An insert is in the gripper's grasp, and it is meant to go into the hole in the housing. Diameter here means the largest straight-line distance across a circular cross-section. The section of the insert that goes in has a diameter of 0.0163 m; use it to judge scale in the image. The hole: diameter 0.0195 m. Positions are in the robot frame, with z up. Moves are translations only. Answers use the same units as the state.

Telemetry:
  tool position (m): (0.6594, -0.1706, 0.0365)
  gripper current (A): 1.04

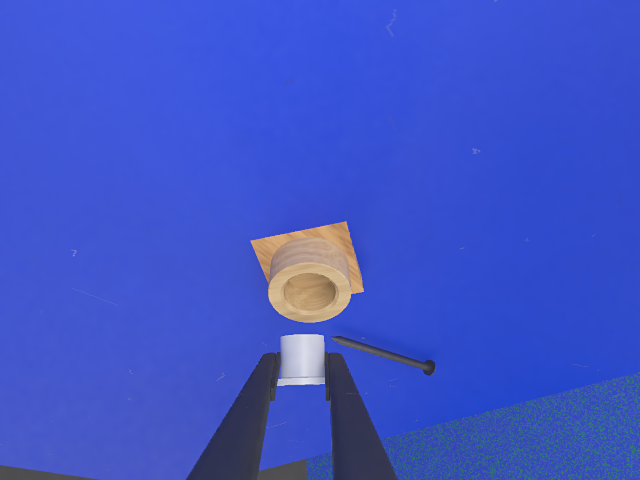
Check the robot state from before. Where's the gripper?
(0.6594, -0.1706, 0.0365)

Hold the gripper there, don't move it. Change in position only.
(0.0000, 0.0000, 0.0000)

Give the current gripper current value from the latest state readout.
1.04 A
